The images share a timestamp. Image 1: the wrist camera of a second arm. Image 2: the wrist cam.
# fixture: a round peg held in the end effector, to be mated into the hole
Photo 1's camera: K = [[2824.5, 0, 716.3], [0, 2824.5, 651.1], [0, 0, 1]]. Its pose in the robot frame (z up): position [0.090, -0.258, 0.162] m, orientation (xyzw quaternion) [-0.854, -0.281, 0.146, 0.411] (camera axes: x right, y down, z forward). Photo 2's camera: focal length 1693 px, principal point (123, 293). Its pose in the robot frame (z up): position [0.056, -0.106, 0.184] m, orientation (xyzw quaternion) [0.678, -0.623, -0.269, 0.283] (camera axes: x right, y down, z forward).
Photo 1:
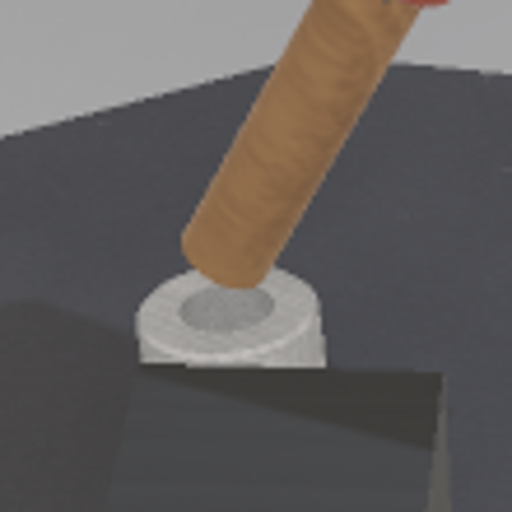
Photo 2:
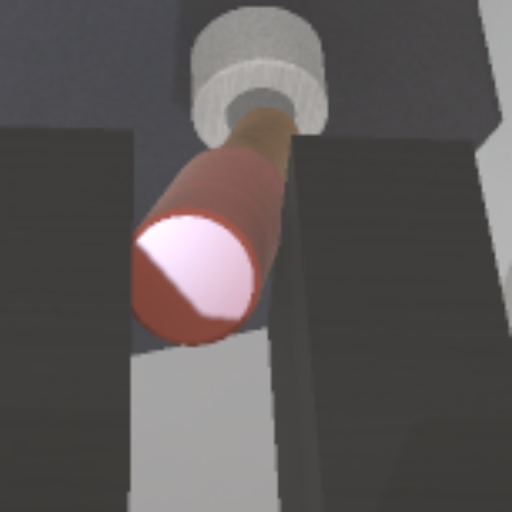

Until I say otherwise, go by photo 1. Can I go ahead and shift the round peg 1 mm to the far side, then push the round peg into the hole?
Not yet. Tilt the round peg's back end 28 deg left and 15 deg to the far side, pivoting on its tip. Then make that move, and push it straight in.
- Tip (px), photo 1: (224, 255)
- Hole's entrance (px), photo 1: (226, 307)
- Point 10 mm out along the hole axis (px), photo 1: (210, 196)
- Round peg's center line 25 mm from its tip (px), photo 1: (357, 20)
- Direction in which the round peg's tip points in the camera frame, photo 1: [-0.50, 0.60, 0.63]
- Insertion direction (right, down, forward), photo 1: [0.02, 0.79, 0.62]
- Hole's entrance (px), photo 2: (260, 115)
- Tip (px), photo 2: (266, 141)
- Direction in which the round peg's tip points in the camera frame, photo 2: [0.18, -0.26, 0.95]
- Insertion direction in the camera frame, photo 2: [0.01, -0.72, 0.70]
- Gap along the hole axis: 5 mm
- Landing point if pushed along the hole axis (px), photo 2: (264, 109)
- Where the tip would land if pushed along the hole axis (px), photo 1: (232, 312)
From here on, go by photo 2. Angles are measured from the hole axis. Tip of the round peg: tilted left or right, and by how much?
Right by 6°
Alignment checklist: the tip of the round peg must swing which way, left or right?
left
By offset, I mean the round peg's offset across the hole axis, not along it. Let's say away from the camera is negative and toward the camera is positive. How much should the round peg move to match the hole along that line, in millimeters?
-1 mm
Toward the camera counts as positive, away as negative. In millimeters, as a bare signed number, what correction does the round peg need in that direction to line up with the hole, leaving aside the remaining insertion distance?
-1
